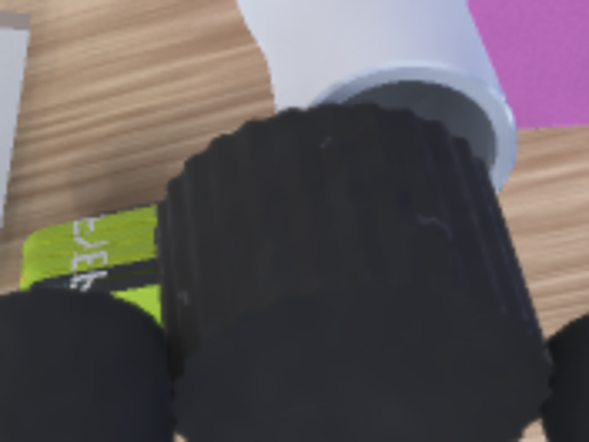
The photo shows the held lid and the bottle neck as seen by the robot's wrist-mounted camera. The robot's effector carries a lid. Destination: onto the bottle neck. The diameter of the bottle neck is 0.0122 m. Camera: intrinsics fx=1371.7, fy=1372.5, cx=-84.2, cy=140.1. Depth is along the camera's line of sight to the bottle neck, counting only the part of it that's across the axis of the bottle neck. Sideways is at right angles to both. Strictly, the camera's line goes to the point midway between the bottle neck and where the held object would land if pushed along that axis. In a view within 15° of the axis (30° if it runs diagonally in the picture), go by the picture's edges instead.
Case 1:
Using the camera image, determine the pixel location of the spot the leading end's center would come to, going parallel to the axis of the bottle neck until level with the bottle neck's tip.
(314, 192)
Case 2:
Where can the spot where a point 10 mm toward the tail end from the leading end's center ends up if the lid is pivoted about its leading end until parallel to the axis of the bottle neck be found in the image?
(344, 349)
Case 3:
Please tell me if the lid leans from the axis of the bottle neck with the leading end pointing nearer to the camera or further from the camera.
nearer
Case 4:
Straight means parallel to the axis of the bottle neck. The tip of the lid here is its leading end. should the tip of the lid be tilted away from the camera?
yes
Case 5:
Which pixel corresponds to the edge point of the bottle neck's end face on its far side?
(418, 241)
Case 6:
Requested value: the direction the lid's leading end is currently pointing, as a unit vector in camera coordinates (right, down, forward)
[0.06, -0.70, 0.71]
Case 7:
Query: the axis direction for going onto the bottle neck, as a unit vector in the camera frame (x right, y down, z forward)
[0.12, -0.57, 0.81]
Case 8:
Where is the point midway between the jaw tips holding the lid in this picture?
(345, 344)
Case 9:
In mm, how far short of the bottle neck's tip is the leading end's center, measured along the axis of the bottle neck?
2.7 mm
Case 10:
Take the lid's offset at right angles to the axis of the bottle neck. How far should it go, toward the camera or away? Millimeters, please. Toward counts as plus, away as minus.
+1.1 mm
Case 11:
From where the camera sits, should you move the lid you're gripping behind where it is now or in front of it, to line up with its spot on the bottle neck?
In front
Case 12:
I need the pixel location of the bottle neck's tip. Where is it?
(400, 157)
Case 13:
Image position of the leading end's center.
(320, 222)
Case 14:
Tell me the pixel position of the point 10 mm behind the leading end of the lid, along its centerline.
(350, 371)
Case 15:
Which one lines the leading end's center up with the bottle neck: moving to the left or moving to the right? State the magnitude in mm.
right, 4.9 mm
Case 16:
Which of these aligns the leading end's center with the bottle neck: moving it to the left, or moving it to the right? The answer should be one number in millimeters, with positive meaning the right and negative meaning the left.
4.9
